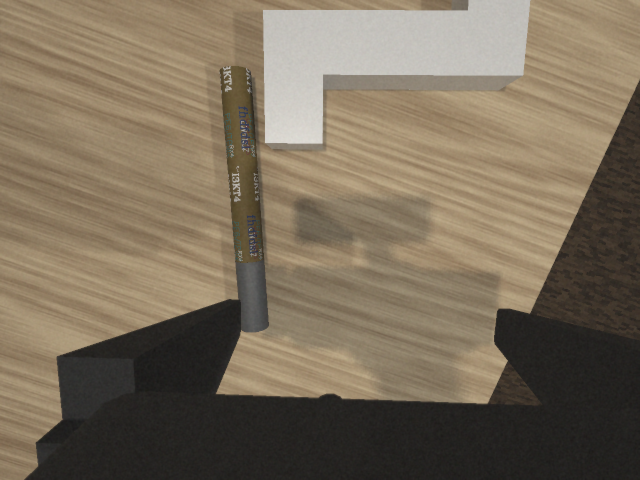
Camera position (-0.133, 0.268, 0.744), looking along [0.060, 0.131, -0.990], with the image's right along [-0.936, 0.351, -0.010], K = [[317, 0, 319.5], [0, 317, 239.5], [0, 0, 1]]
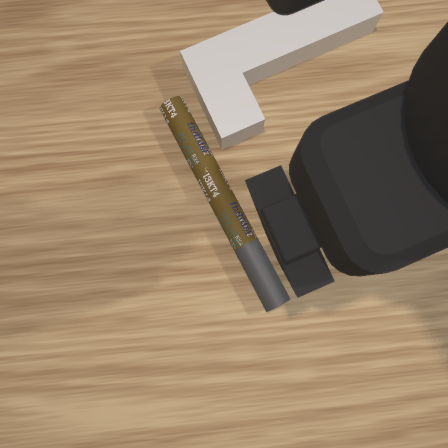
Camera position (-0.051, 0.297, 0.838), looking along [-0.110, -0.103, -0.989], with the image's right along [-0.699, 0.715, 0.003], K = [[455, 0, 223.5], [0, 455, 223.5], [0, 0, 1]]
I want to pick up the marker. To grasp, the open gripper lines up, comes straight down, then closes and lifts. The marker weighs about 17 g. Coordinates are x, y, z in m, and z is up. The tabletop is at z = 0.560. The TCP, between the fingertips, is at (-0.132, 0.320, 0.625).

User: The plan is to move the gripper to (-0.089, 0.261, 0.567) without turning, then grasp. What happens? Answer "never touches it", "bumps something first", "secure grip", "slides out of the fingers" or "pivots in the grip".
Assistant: secure grip
